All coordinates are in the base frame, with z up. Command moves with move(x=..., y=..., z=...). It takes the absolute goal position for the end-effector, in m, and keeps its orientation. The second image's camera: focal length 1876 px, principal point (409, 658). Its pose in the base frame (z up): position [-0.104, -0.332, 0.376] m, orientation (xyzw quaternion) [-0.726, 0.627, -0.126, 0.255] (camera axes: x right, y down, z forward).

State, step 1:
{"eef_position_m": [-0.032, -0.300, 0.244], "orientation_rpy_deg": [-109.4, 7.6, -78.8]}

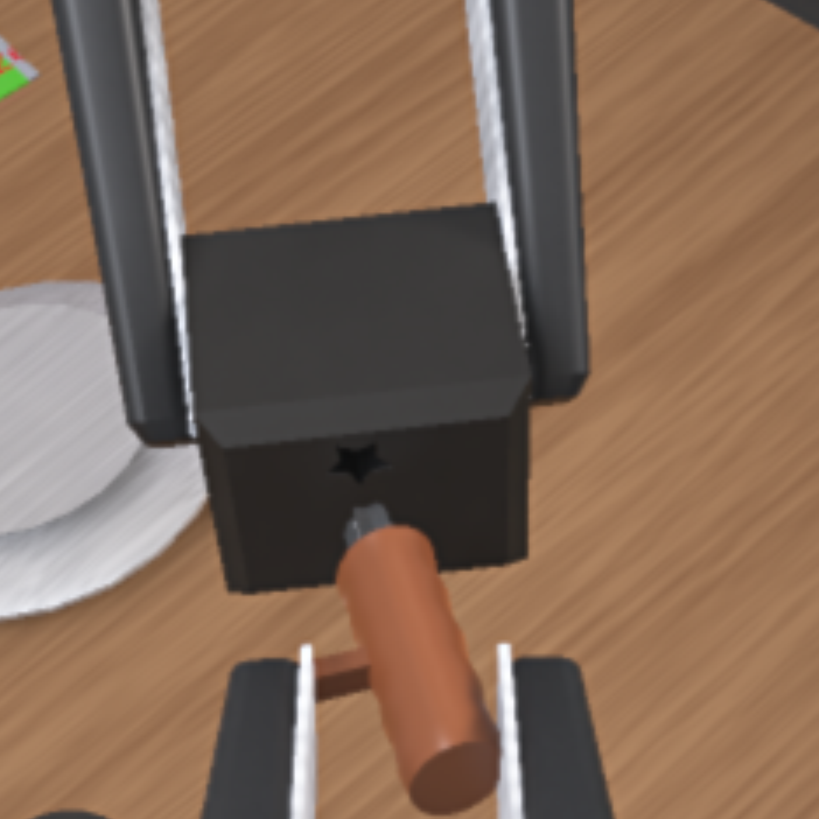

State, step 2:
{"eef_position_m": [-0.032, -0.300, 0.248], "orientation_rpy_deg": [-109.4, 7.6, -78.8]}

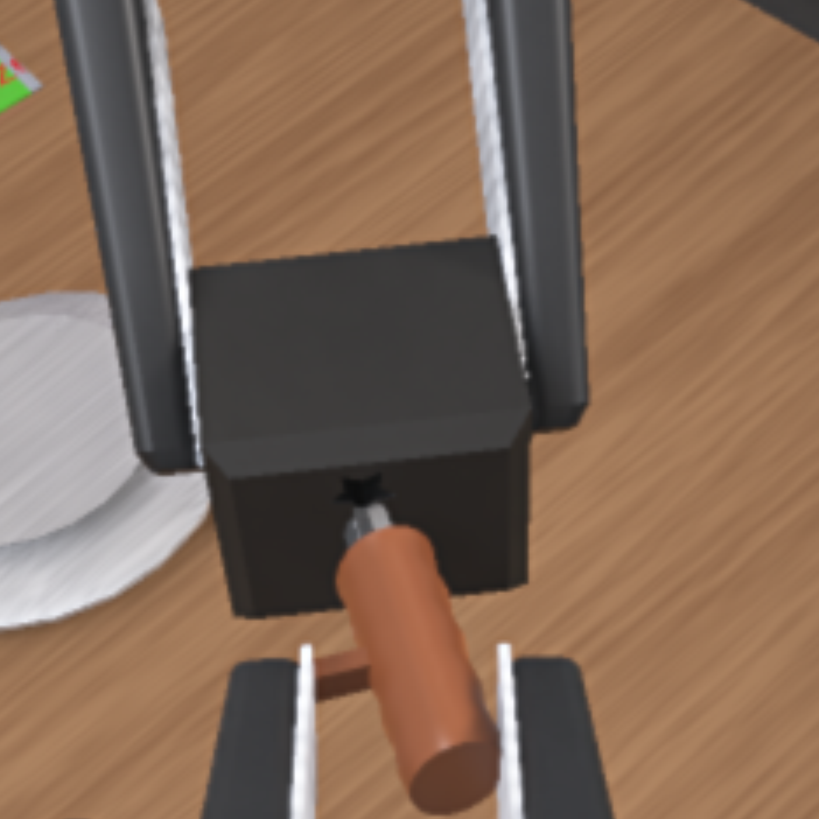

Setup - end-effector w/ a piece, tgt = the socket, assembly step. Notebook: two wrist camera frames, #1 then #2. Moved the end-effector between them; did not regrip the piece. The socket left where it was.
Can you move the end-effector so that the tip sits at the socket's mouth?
move(x=-0.029, y=-0.299, z=0.248)
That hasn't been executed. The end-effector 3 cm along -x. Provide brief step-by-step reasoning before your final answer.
Now at [-0.032, -0.300, 0.248]
Move by [-0.030, 0.000, 0.000]
x: -0.032 - 0.030 = -0.062
y: -0.300 + 0.000 = -0.300
z: 0.248 + 0.000 = 0.248
So: move(x=-0.062, y=-0.300, z=0.248)
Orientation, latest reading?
[-109.4, 7.6, -78.8]
